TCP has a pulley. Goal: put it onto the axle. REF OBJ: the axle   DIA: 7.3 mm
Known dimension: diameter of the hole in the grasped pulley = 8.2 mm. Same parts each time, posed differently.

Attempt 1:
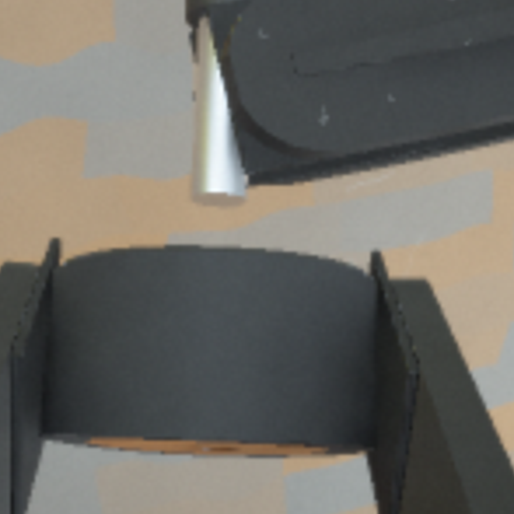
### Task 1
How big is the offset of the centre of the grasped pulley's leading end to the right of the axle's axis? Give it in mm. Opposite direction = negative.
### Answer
0

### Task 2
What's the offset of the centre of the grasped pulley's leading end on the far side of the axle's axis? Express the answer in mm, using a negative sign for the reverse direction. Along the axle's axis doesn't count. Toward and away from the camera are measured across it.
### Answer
0

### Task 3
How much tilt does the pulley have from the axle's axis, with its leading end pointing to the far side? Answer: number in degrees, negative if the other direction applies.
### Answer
0
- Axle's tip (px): [218, 200]
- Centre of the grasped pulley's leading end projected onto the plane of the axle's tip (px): [218, 200]

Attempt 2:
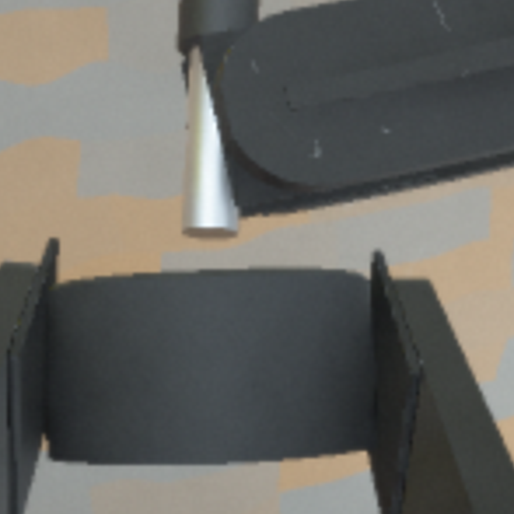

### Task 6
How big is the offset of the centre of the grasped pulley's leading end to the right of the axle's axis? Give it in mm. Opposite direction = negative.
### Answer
0

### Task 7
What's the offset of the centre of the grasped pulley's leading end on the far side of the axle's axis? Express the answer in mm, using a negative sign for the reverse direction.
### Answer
0

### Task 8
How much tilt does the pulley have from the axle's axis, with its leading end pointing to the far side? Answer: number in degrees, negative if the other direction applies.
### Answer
-5
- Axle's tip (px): [209, 233]
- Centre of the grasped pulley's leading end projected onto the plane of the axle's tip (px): [210, 233]

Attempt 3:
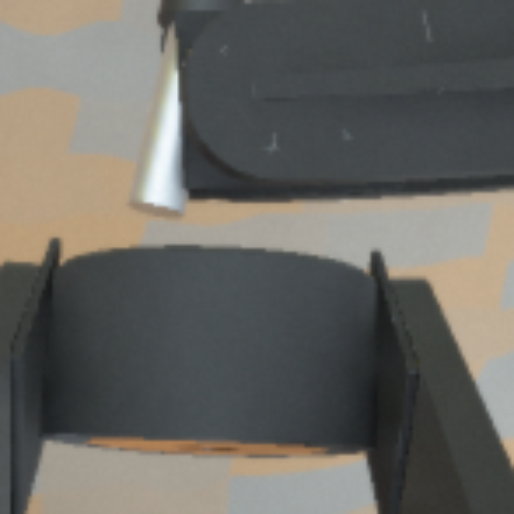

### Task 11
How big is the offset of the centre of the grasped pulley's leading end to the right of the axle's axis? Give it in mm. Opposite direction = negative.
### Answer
9

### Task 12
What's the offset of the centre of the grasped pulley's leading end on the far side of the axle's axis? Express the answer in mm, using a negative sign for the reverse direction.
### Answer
2

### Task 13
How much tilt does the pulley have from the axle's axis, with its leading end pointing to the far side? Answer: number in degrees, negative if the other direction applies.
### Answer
2
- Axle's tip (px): [155, 210]
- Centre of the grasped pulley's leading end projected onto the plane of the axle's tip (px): [225, 228]
